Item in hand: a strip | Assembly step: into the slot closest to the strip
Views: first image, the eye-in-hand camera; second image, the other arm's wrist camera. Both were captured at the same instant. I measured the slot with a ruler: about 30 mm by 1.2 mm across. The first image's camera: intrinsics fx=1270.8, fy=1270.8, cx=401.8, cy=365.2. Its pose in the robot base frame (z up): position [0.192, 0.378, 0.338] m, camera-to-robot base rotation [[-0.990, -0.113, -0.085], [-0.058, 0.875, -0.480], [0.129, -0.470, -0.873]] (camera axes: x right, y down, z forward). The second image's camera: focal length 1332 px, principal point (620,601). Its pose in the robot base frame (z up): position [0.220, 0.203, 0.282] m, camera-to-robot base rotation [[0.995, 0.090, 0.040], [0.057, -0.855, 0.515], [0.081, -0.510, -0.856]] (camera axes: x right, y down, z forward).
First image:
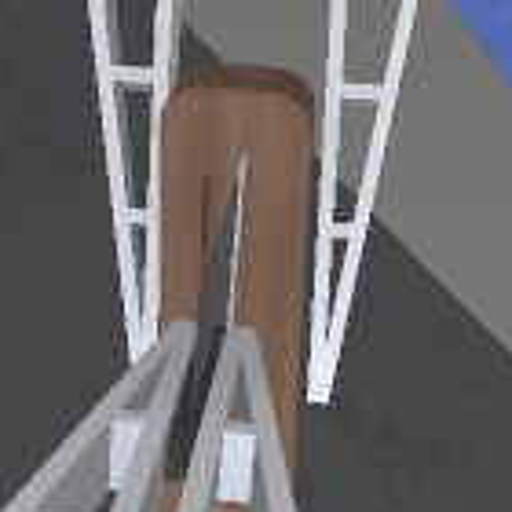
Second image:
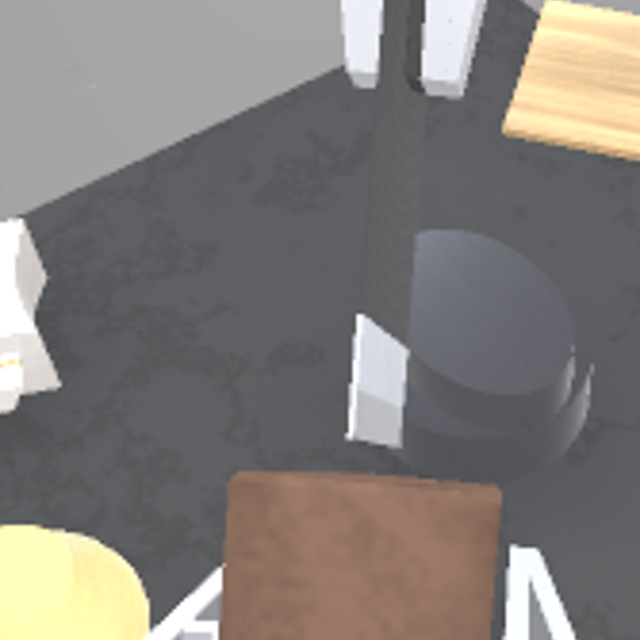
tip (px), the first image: (237,249)
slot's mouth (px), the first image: (206,275)
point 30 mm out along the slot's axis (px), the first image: (180,362)
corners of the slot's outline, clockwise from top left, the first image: (203,178), (212,179), (209,366), (201,366)
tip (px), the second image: (376,443)
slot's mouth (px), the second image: (428,484)
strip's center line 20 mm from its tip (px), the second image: (394,222)
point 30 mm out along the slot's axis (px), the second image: (453,169)
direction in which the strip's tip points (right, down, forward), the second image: [-0.10, 0.99, 0.09]
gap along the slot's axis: 3.4 mm
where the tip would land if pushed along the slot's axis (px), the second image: (373,480)
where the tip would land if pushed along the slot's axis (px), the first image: (239,241)

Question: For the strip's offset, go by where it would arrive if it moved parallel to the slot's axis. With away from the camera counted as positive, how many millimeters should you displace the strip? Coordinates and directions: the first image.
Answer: 6.7 mm

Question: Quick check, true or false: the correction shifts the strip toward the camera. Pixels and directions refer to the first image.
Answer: False

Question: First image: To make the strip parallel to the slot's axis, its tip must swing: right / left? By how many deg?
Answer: 0°

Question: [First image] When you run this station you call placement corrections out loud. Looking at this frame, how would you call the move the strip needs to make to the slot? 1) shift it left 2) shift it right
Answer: 1

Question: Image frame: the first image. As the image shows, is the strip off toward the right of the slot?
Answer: Yes

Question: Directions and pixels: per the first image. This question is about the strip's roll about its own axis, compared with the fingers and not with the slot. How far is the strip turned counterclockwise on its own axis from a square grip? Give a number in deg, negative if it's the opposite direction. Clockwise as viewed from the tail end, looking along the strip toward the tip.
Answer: 0
